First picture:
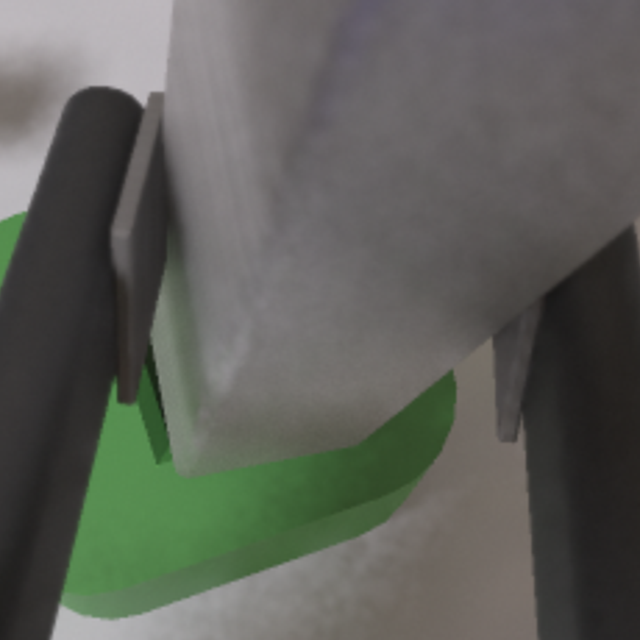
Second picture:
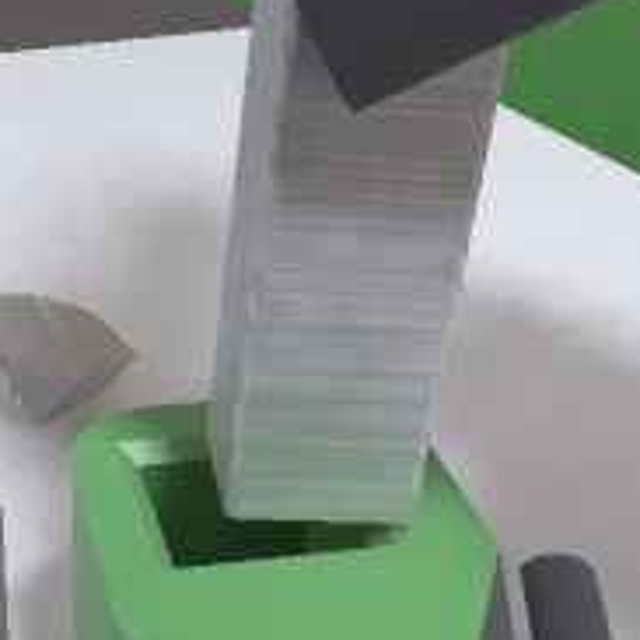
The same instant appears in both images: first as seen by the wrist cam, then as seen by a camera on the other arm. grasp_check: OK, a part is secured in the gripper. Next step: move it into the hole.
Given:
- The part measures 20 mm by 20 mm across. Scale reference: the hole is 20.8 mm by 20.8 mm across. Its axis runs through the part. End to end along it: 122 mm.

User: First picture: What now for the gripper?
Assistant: Tilt the part's rear end 4 degrees left and 3 degrees up in the image, pivoting on its leading end. Roll it 7 degrees counterclockwise, as seen from its rear end. Move the part 2.2 mm left and 5.7 mm up in the image. Then guide it straight in.

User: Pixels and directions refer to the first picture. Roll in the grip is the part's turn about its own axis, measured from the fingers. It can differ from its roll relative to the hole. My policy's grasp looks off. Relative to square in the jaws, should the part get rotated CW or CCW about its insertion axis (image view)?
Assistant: CW

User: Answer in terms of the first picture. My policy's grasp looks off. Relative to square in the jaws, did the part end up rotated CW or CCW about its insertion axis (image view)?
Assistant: CCW
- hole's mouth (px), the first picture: (233,314)
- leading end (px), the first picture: (254,365)
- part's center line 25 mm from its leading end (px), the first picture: (280,313)
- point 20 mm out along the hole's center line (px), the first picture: (234,258)
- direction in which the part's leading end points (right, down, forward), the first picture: [-0.09, 0.34, 0.94]
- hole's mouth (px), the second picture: (250,491)
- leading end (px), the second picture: (305,474)
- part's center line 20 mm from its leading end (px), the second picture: (332,299)
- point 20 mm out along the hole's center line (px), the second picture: (261,322)
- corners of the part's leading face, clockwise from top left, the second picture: (204,428), (376,435), (416,524), (224,517)
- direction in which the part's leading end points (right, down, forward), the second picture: [-0.08, 0.86, 0.51]
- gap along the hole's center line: 1.4 mm
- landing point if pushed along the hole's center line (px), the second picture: (304,485)
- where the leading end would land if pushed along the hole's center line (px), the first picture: (253,368)

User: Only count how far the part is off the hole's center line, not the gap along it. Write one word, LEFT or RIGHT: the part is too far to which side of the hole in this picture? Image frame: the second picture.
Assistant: RIGHT

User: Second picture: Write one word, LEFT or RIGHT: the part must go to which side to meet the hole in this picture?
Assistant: LEFT
